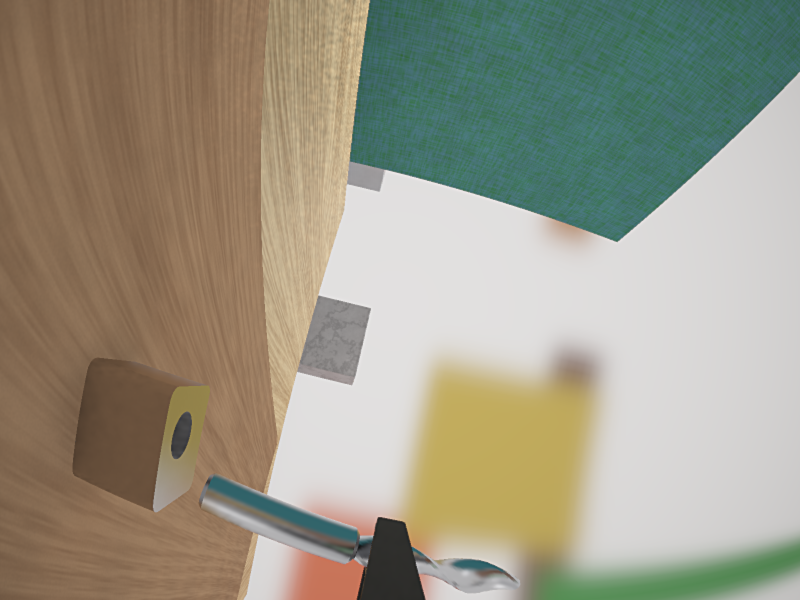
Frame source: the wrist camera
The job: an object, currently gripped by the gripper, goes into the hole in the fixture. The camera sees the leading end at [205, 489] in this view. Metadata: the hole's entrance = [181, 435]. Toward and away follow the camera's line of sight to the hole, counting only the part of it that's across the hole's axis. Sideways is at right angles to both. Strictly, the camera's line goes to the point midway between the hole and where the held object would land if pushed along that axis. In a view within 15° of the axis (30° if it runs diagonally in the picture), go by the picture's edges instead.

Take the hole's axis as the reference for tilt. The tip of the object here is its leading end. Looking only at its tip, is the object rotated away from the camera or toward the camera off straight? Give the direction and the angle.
Toward the camera, 7.8°

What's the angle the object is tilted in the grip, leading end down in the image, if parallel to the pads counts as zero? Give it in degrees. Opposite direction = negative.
-10.5

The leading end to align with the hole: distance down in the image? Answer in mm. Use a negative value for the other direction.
-13

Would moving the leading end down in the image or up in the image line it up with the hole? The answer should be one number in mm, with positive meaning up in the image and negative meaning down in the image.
13

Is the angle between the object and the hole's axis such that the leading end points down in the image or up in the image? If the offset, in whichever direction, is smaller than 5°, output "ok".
Up

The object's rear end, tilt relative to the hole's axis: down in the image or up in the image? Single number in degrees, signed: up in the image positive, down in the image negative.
-7.5
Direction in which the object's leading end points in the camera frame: [-0.91, -0.41, -0.13]
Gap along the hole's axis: 10 mm
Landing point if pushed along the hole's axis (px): [172, 478]
